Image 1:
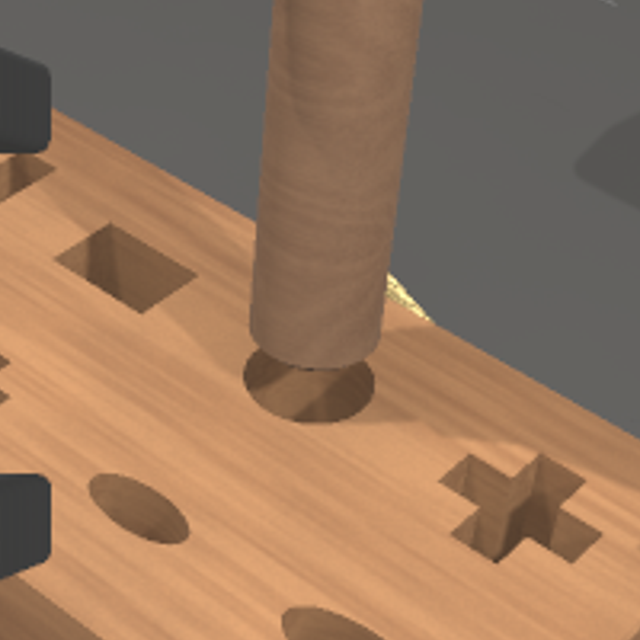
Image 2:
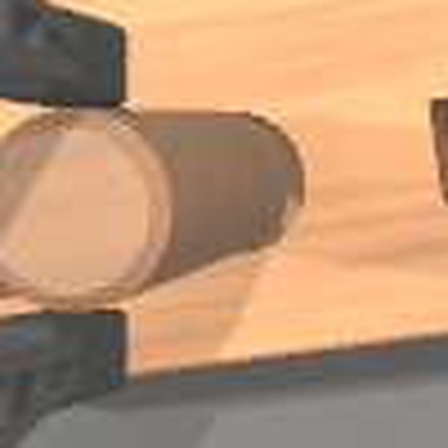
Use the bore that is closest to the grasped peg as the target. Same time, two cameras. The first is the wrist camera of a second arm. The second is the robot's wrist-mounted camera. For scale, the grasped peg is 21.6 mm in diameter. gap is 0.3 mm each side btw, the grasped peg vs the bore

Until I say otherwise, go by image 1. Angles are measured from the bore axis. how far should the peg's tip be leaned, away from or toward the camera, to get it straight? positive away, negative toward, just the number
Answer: +4°
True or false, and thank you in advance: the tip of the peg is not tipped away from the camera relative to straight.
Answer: True
